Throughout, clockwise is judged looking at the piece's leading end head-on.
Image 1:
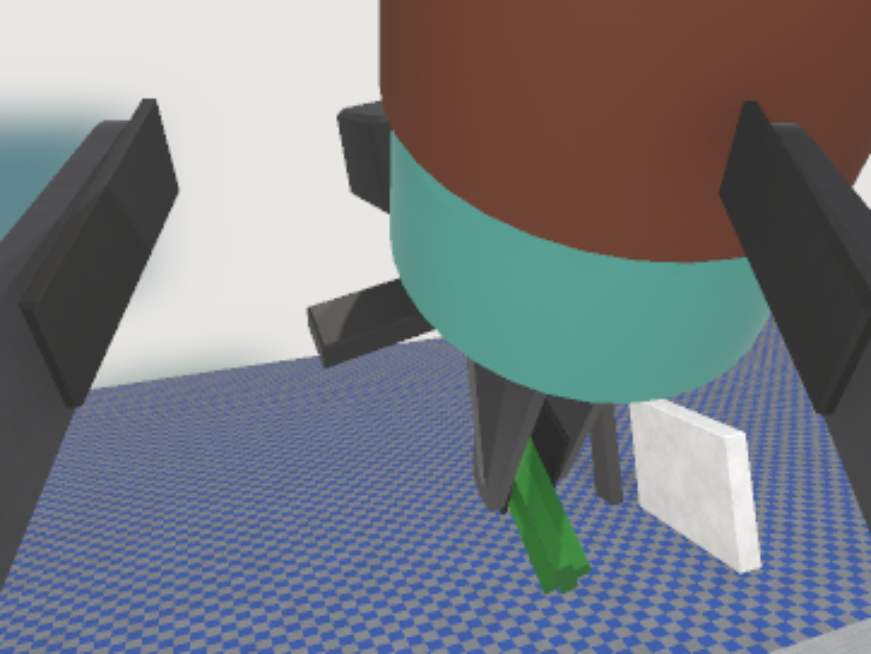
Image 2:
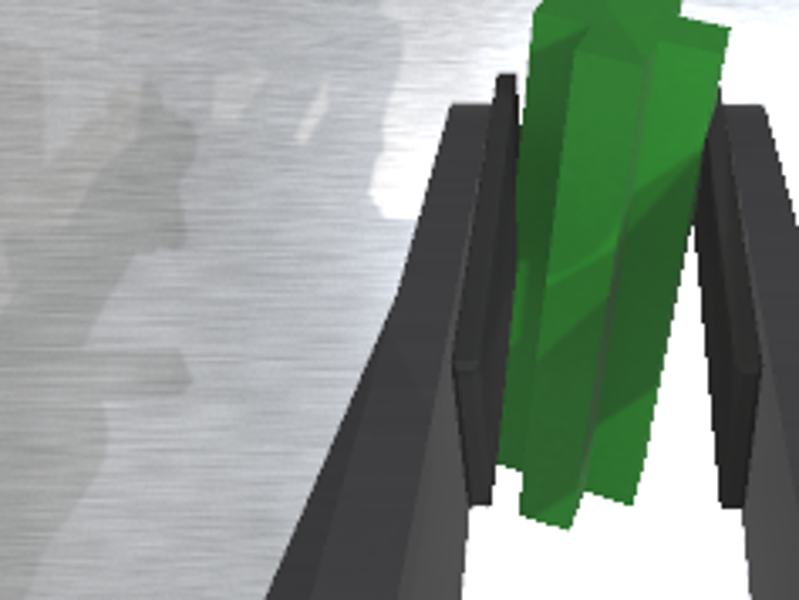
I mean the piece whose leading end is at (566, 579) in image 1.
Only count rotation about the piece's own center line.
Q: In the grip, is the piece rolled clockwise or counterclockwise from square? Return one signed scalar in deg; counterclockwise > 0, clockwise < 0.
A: 15

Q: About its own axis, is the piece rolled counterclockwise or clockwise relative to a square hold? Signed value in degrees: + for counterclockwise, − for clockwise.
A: 15
